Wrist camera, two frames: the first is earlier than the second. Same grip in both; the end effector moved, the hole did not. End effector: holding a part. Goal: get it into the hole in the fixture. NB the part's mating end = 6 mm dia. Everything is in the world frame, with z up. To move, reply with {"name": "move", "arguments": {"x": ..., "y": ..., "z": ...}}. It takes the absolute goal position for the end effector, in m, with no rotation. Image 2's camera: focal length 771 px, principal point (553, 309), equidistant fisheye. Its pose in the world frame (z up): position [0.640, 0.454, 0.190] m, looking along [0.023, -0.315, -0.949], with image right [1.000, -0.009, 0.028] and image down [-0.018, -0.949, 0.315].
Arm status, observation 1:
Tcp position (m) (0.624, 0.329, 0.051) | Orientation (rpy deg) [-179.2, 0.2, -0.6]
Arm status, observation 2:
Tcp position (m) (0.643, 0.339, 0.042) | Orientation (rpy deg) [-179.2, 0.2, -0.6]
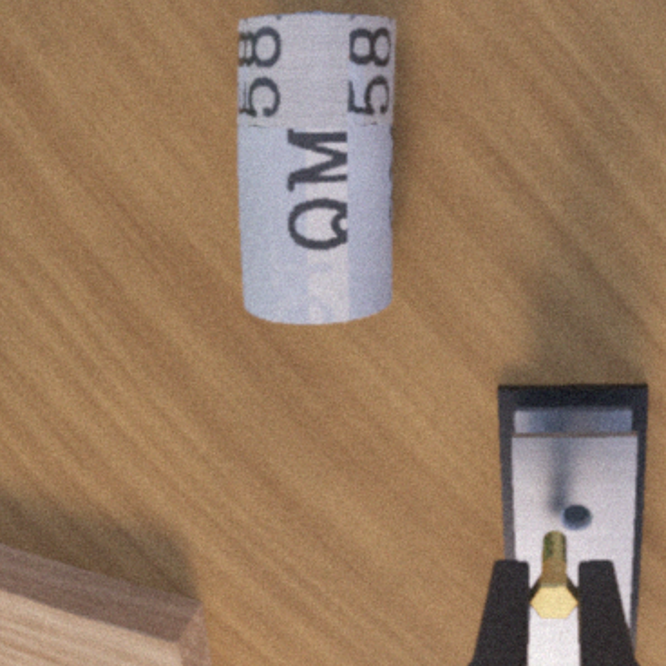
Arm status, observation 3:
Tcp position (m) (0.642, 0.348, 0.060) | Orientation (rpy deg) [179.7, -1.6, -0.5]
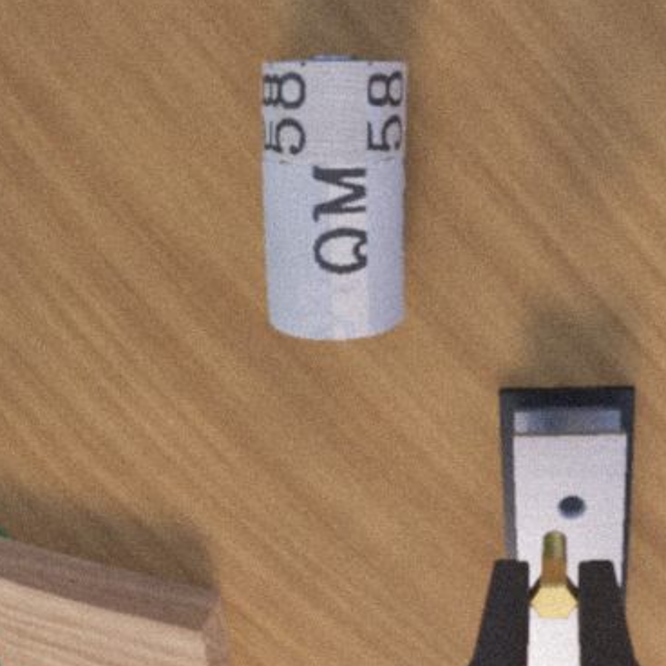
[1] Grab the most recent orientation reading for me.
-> [179.7, -1.6, -0.5]
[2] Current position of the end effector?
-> (0.642, 0.348, 0.060)
